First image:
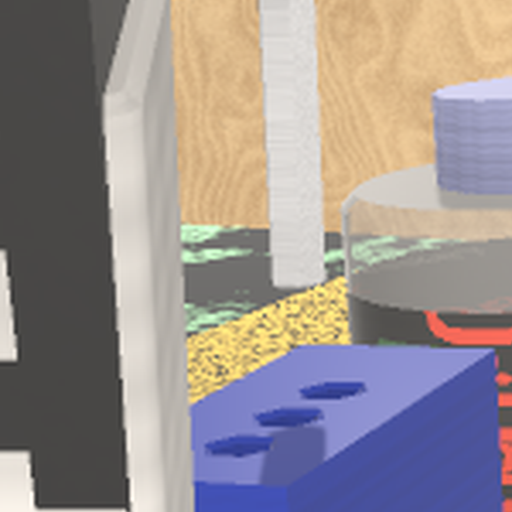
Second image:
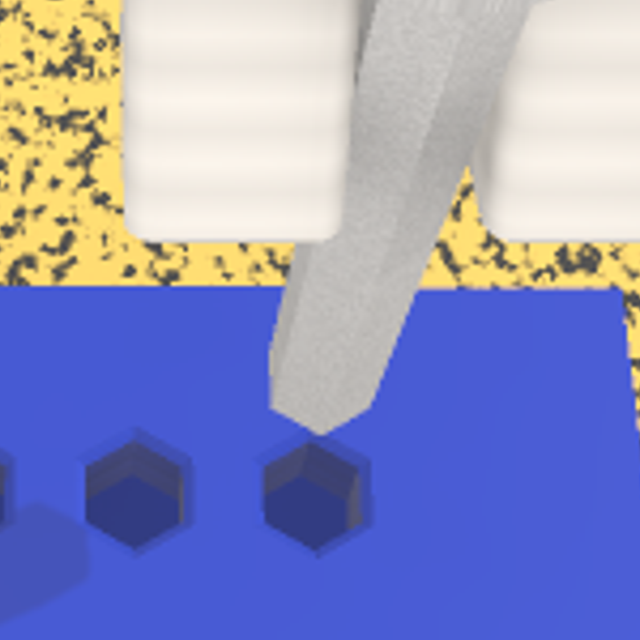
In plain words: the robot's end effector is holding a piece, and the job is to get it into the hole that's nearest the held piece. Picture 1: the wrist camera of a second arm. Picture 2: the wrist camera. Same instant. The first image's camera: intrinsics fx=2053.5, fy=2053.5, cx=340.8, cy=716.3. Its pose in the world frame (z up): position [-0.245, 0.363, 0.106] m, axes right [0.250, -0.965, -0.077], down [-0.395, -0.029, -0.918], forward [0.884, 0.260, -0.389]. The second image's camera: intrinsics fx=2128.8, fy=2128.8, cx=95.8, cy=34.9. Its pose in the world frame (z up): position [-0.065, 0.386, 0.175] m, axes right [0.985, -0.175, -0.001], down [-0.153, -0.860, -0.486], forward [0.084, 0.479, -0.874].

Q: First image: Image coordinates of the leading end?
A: (298, 283)
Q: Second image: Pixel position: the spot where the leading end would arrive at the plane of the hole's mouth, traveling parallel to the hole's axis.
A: (301, 448)
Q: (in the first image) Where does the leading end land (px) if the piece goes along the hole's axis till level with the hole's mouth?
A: (307, 391)
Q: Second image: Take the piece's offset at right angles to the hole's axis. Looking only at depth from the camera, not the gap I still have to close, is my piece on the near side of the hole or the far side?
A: It's on the far side.
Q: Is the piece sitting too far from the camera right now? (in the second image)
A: Yes
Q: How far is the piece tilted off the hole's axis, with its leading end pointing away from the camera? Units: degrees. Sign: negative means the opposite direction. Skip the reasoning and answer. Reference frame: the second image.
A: +2
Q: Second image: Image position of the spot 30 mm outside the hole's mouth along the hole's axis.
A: (370, 293)
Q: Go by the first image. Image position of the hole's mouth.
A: (332, 390)
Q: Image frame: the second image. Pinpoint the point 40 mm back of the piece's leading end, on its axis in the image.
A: (422, 54)
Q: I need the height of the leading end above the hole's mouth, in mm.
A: 11 mm
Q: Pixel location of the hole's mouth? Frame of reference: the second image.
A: (312, 491)
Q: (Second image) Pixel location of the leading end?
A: (318, 382)
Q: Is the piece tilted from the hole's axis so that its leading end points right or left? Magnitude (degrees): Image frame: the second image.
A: Left, 1°
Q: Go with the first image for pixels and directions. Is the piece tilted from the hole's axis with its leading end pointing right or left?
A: Left
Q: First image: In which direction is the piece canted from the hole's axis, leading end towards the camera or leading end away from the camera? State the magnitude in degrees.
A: Away, 1°
